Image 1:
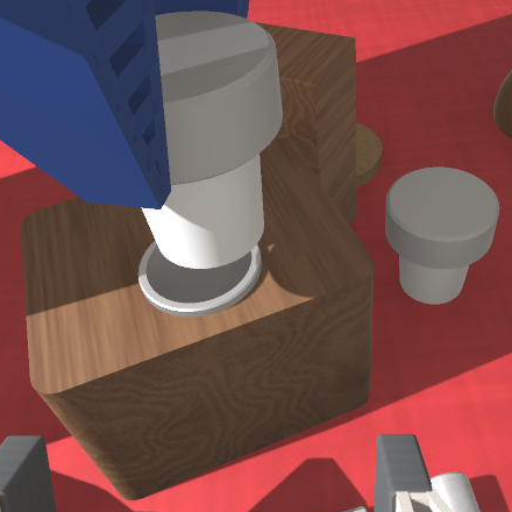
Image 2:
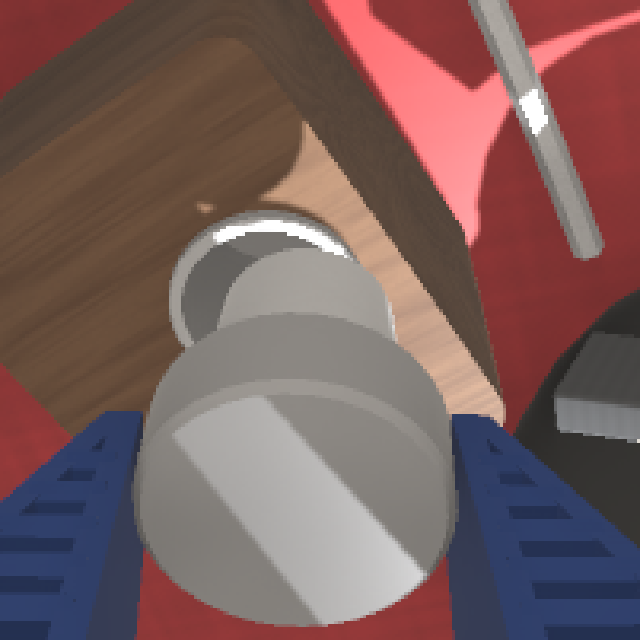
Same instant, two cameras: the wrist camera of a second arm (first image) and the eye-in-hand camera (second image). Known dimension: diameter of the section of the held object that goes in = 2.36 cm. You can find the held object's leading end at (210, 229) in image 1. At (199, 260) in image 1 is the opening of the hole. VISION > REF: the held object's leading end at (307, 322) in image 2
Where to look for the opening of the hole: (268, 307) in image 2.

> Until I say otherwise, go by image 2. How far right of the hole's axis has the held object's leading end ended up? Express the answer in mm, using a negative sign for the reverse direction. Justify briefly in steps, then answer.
Tip at (307, 322), hole at (268, 307)
Gap along the axis ≈ 16.6 mm
Pushed straight in, it lands at (307, 258)
Its miss has a component of 38.1 px right
Scale that way ≈ 7.22 px/mm
Offset = 38.1 / 7.22 = 5.3 mm
So: 5.3
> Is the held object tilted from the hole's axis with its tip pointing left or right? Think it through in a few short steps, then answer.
Tip at (307, 322)
30 mm back along its center line: (296, 474)
If it were straight, that would be at (307, 474)
The difference has a component of 10.5 px left
At about 9.53 px/mm, that's 10.5 / 9.53 = 1.1 mm
Its back end leans asin(1.1 / 30) = 2° that way, so its tip points right
So: Right
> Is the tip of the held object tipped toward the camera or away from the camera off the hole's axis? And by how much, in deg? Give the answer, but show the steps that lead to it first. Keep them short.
If it were straight, the held object would be seen about 32° from end-on
It's seen about 32° from end-on
Its back end leans 32 - 32 = 0°
So: 0 deg
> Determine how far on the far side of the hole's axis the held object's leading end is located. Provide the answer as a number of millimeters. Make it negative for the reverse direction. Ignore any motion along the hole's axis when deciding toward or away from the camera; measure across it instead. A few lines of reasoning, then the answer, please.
Image 2: tip at (307, 322), hole at (268, 307)
Image 1: tip at (210, 229), hole at (199, 260)
Let g be the gap along the axis, d the offset away from image 2's camera, and s the offset to the right in image 2
s ≈ 5.3 mm
In image 2 it looks 1.6 mm out along the axis: 0.52 g + 0.85 d - 0.03 s = 1.6
In image 1 it looks 3.9 mm across the axis (right is positive): -0.84 d - 0.54 s = 3.9
Solving: g = 16.5 mm, d = -8.0 mm
So: -8.0
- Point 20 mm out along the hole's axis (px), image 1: (179, 195)
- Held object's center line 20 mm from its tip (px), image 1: (190, 145)
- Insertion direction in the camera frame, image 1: [0.09, 0.70, 0.71]
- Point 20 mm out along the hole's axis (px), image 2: (263, 389)
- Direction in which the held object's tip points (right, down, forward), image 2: [0.05, -0.65, 0.76]
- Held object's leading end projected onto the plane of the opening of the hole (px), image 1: (224, 283)
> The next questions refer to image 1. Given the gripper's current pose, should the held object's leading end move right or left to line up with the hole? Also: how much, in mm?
Left, 4.1 mm
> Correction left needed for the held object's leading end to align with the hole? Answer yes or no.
Yes
